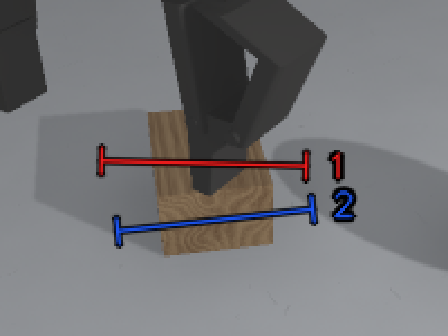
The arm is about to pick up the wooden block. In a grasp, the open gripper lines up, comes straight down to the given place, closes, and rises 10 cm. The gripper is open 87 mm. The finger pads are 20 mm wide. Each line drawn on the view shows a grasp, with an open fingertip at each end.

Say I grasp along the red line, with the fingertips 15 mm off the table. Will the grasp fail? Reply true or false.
false
